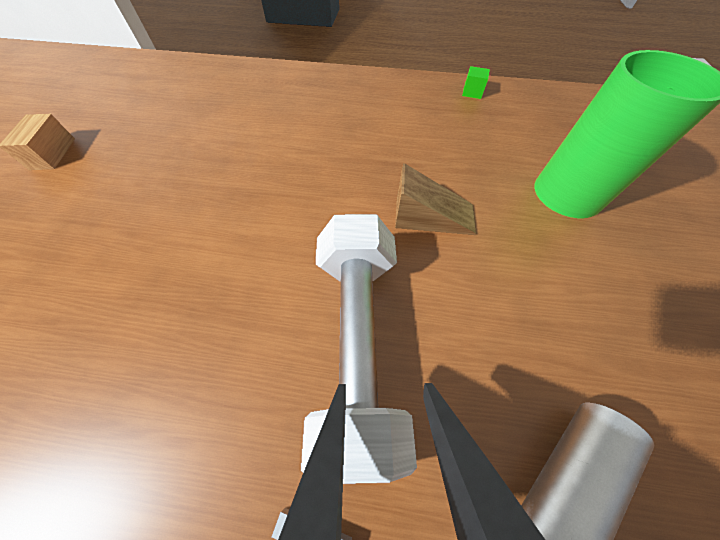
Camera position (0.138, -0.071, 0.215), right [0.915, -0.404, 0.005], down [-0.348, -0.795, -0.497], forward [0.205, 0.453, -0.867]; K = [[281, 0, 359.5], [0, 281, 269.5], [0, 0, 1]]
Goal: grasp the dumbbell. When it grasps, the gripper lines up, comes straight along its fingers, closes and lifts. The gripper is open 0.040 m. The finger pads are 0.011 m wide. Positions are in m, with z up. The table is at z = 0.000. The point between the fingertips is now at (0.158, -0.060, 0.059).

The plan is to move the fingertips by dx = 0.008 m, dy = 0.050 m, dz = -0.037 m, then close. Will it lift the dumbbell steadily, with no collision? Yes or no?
Yes

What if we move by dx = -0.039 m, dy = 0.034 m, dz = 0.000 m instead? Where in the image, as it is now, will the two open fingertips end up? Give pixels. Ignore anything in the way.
(254, 358) and (328, 358)

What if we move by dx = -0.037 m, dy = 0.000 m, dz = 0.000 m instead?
(274, 423) and (357, 422)

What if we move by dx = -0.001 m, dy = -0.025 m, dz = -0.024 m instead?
(362, 441) and (435, 440)

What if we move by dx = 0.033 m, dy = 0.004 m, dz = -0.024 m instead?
(393, 365) and (457, 364)

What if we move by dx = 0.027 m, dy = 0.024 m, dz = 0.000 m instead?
(373, 328) and (443, 328)

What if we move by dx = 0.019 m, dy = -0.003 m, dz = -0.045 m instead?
(376, 390) and (436, 389)

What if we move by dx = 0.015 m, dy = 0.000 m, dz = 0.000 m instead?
(373, 378) and (449, 377)

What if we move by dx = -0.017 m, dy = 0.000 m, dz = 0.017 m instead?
(308, 402) and (397, 401)
